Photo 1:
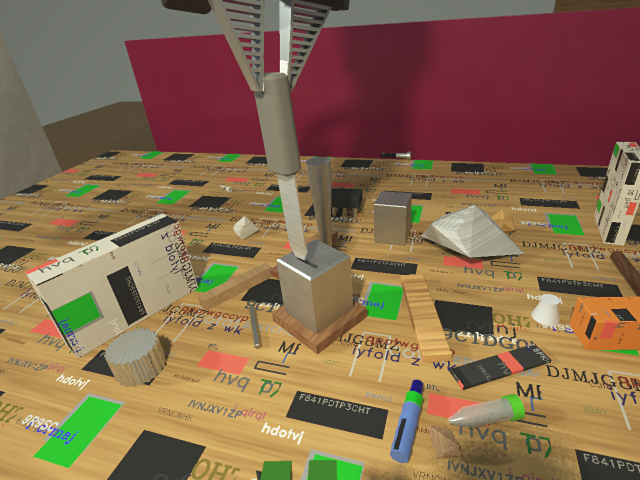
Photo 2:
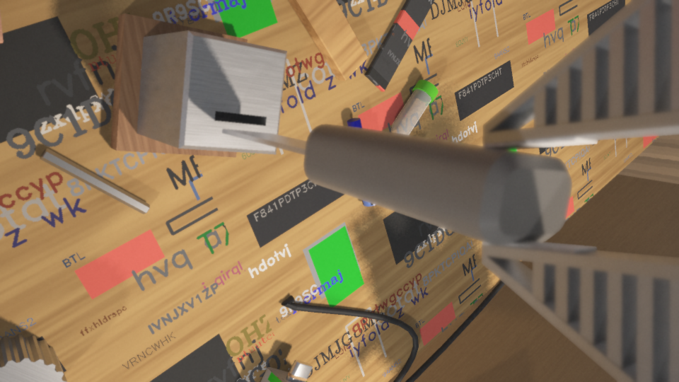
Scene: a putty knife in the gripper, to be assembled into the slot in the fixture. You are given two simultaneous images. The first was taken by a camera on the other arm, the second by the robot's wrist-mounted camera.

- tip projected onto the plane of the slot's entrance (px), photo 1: [300, 263]
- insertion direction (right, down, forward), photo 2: [-0.60, -0.19, 0.78]
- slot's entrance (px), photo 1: [307, 262]
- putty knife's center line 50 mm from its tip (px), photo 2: [312, 148]
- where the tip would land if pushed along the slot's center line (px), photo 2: [232, 129]
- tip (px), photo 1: [299, 258]
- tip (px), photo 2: [238, 131]
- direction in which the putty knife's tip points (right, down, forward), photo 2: [-0.55, -0.19, 0.81]
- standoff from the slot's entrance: 4.6 mm
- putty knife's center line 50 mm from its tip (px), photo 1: [288, 191]
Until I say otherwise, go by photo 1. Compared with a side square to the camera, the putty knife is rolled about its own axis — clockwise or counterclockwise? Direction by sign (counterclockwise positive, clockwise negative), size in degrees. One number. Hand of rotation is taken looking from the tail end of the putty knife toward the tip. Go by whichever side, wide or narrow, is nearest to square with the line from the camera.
35
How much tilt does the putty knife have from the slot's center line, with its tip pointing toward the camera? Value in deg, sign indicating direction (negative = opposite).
3
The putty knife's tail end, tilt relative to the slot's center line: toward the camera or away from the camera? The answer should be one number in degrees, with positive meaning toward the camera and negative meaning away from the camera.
-3
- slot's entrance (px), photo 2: [241, 118]
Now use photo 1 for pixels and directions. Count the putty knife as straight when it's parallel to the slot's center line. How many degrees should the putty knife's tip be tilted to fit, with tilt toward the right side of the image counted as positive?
-2°
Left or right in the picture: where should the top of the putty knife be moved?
Right
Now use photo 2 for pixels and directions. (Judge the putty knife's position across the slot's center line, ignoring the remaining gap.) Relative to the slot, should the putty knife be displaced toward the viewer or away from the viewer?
Away from the viewer
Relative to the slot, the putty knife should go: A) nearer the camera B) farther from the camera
B
